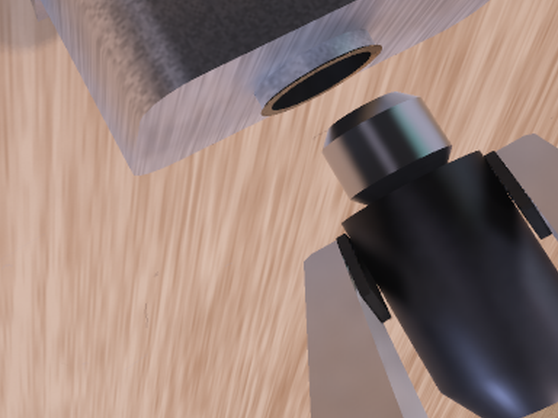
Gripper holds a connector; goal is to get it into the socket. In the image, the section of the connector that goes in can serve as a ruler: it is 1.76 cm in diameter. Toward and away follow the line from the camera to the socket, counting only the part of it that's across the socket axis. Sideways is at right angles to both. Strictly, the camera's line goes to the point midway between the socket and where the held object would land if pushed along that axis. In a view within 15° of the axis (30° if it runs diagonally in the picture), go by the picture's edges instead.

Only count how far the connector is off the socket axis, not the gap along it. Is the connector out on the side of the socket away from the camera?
No
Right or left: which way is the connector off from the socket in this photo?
It's off to the right.
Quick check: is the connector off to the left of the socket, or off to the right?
It's off to the right.
